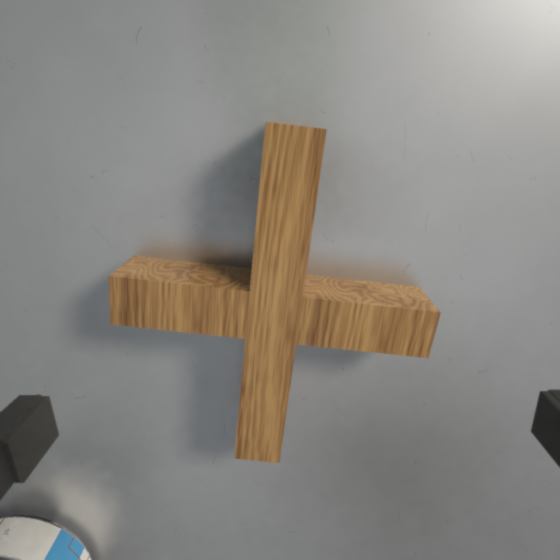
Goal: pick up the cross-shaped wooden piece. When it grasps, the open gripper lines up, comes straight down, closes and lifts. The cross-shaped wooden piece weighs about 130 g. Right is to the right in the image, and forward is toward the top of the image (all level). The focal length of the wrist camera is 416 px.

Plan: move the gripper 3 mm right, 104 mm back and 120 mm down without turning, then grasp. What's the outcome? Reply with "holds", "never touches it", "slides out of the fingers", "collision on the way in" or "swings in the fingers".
holds

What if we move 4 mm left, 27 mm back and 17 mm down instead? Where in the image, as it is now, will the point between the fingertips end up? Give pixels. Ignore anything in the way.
(274, 453)

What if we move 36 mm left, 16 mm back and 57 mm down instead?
(190, 346)
